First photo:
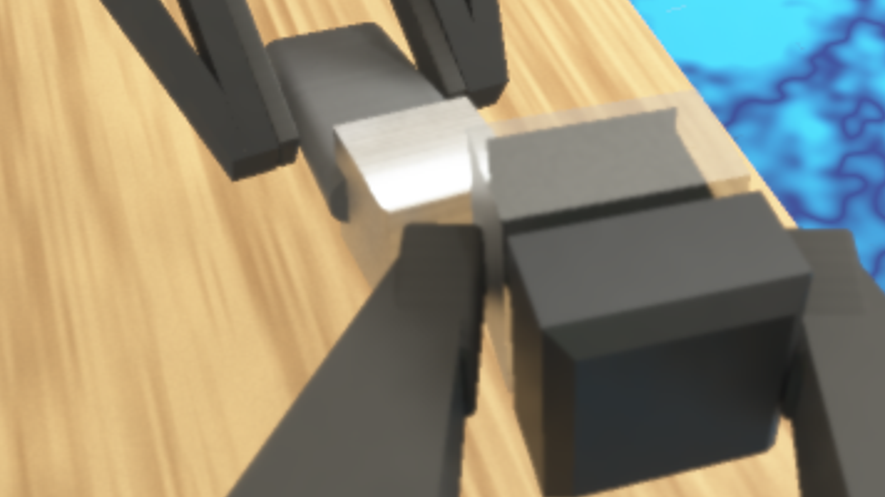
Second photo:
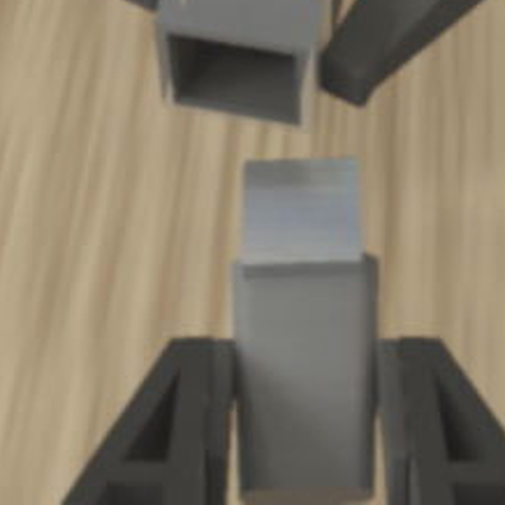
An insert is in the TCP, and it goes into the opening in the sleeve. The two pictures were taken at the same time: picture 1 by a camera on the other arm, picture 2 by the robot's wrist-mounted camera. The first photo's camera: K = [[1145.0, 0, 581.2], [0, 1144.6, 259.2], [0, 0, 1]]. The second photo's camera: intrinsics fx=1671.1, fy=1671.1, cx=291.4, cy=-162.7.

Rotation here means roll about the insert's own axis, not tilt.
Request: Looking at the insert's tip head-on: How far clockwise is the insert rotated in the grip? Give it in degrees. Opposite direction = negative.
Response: 4
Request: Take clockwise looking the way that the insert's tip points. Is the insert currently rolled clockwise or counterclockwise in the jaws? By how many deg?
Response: counterclockwise, 4°
